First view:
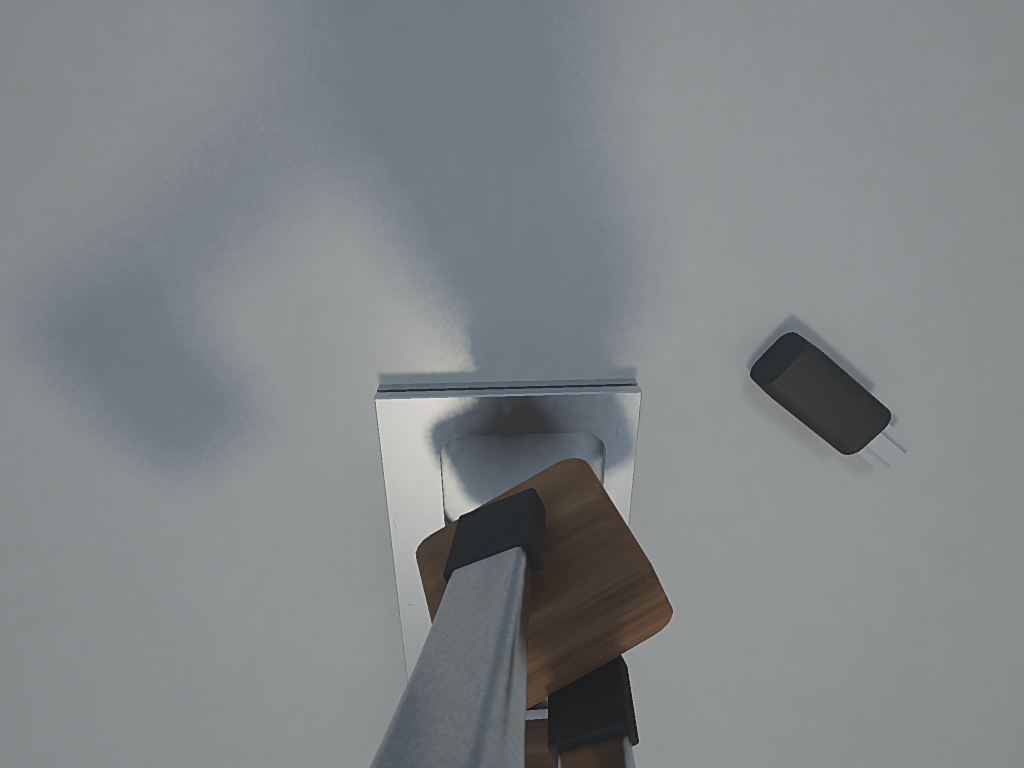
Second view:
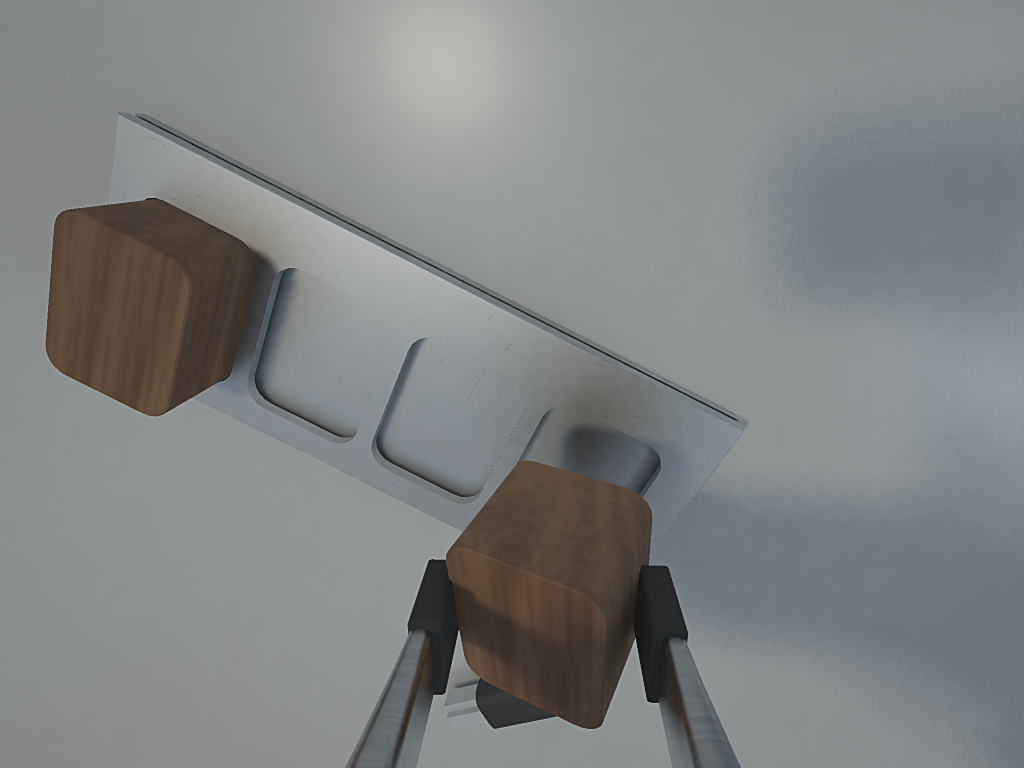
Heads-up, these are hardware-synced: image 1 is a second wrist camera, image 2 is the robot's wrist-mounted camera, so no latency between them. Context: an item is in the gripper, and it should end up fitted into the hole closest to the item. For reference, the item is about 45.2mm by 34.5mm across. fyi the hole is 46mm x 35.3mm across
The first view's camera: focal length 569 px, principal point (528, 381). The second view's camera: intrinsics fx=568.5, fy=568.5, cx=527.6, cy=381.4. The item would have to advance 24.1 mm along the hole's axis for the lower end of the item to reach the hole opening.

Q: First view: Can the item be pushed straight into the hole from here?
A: Not yet. Tilt the item's tail end 15° to the left and 14° nearer to the camera, pivoting on its leading end. Twist it 25° clockwise, as seen from its tail end. Shift the item 2.0 mm to the right and 3.5 mm further from the camera. Then slide it straight in.
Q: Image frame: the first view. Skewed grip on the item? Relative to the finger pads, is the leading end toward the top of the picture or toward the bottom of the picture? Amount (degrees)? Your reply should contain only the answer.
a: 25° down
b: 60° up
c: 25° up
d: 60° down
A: c
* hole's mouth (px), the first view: (523, 488)
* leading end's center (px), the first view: (521, 534)
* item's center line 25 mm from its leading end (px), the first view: (560, 626)
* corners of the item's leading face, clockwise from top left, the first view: (407, 547), (579, 449), (617, 524), (470, 608)
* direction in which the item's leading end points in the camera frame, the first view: [-0.34, -0.56, 0.75]
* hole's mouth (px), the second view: (573, 489)
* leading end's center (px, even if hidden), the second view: (580, 543)
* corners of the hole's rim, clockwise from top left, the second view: (553, 397), (671, 456), (591, 571), (486, 518)
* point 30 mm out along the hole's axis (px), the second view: (561, 560)
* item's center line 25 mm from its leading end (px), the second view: (533, 626)
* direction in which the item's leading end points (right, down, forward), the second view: [0.46, -0.49, 0.74]
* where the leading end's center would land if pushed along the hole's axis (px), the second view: (587, 488)
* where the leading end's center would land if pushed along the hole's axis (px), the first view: (515, 479)
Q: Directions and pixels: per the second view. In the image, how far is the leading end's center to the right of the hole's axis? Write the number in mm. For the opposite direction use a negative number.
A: 3.9
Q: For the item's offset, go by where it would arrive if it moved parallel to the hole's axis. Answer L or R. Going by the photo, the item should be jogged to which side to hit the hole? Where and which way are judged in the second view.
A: L
